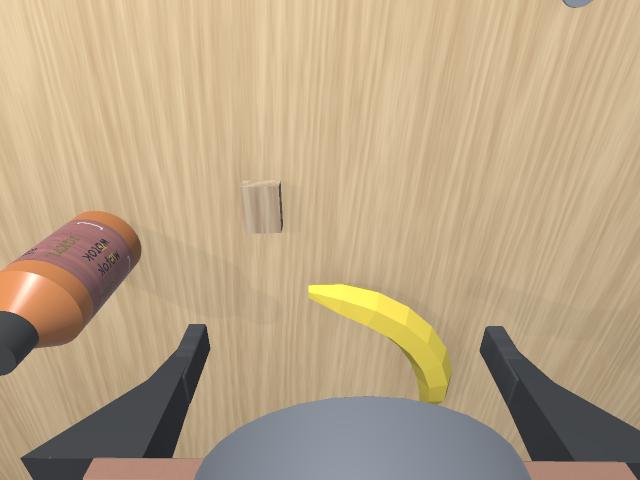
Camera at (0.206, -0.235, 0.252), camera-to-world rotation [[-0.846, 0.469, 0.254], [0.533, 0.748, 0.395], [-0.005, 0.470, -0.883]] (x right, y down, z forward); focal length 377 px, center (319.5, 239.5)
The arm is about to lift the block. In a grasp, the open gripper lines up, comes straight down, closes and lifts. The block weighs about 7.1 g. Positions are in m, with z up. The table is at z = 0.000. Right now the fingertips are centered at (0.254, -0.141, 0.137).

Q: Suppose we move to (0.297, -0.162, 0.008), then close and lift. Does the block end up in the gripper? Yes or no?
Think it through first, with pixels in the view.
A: Open fingertips: (190, 215) and (344, 216)
Their height above the table: 0.008 m
Way in: clear.
The fingers overlap it by 0.005 m from their tips.
Width at the pads: 0.025 m
Once gripped, the pads press on it head-on.
Weight: about 7.1 g
Center of mass: (262, 207), 0.006 m horizontally from the middle of where it's gripped
The pads can hold that.
Answer: Yes

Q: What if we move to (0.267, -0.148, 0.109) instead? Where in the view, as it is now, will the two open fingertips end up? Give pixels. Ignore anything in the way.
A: (194, 295) and (426, 297)

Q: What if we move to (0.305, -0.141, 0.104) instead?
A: (149, 331) and (362, 333)
